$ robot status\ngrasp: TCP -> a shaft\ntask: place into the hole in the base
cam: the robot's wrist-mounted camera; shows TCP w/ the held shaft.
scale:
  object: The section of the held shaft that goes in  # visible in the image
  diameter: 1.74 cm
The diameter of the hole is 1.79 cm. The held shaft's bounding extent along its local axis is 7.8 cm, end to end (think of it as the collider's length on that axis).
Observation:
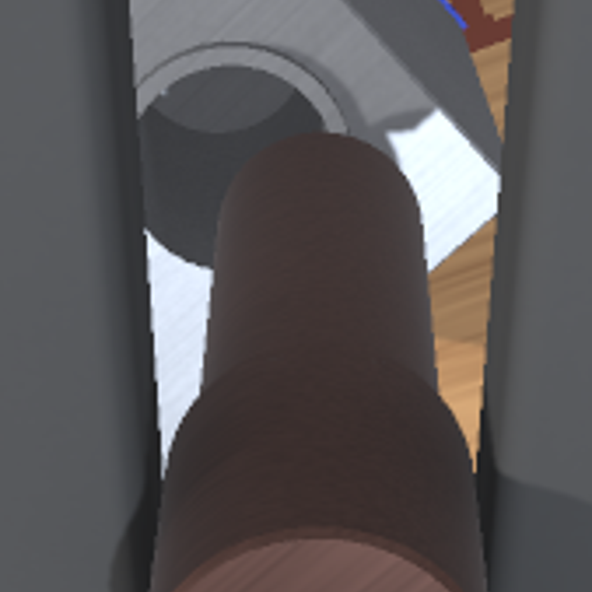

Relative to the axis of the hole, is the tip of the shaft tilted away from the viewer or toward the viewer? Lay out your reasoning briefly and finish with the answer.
Tip at (320, 227)
50 mm back along its center line: (319, 485)
If it were straight, that would be at (369, 512)
The difference has a component of 32.7 px toward the viewer
At about 13.12 px/mm, that's 32.7 / 13.12 = 2.5 mm
Its back end leans asin(2.5 / 50) = 3° that way, so its tip points away from the viewer
Final answer: Away
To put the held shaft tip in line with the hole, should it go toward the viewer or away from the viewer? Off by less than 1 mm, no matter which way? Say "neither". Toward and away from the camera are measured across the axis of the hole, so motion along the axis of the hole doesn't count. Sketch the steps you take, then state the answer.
Tip at (320, 227), hole at (230, 171)
Gap along the axis ≈ 3.8 mm
Pushed straight in, it lands at (317, 209)
Its miss has a component of 51.1 px away from the viewer
Scale that way ≈ 11.38 px/mm
Offset = 51.1 / 11.38 = 4.5 mm
Final answer: Toward
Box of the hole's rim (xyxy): [126, 65, 335, 270]
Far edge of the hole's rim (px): (245, 269)
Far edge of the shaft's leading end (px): (329, 302)
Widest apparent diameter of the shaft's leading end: 157 px
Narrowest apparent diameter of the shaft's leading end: 153 px
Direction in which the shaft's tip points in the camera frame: [0.01, -0.59, 0.81]
